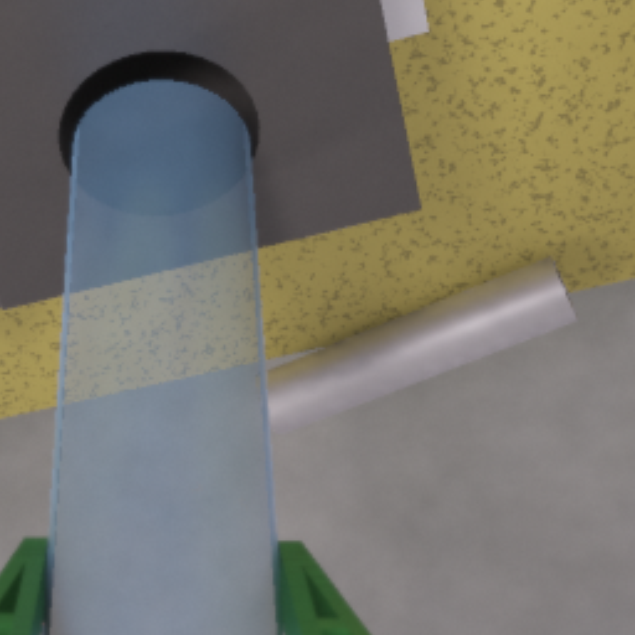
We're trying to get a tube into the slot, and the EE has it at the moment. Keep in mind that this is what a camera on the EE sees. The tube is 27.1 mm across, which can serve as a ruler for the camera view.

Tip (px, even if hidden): (161, 147)
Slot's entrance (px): (159, 137)
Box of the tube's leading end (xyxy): [82, 84, 240, 205]
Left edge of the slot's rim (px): (59, 145)
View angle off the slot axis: 35°
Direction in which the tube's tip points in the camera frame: [0.02, -0.73, 0.68]
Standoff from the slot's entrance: 1 mm
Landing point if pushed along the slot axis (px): (161, 142)
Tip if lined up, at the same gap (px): (159, 142)

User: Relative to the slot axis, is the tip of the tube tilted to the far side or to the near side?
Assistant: Near side

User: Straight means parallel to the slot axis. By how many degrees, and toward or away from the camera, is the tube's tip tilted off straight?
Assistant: 4 degrees, toward the camera.

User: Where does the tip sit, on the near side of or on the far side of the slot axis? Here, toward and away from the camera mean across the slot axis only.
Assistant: Far side

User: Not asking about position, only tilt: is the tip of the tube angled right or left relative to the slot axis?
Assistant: Right

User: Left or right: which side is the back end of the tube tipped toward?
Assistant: Left
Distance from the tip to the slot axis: 1 mm
